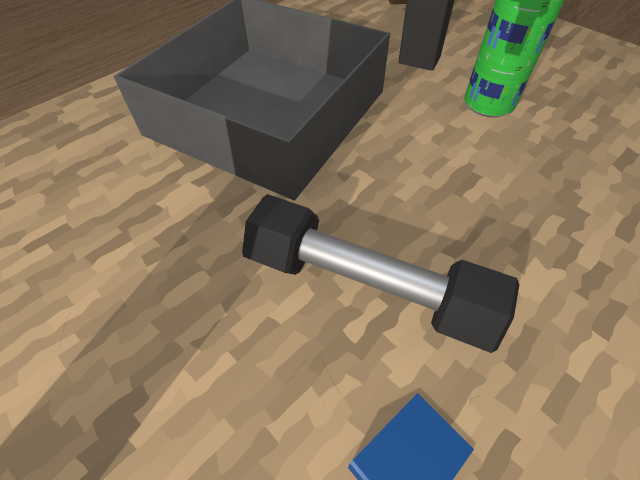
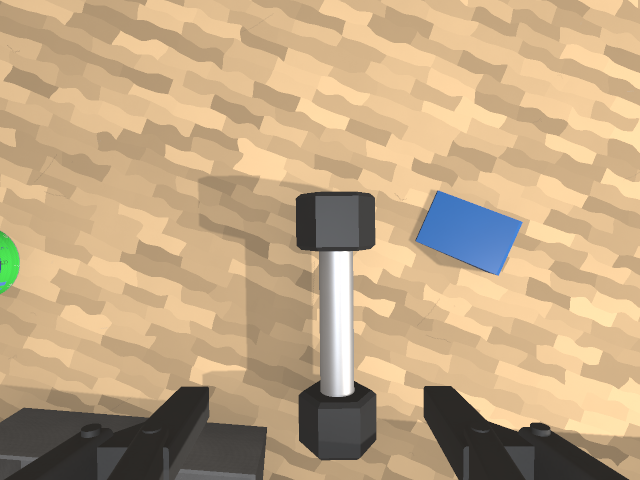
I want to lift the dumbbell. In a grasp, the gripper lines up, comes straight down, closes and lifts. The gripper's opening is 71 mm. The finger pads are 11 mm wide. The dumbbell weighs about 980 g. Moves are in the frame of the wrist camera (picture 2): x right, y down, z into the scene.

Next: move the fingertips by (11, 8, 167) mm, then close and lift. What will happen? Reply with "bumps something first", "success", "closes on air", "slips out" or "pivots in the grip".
success
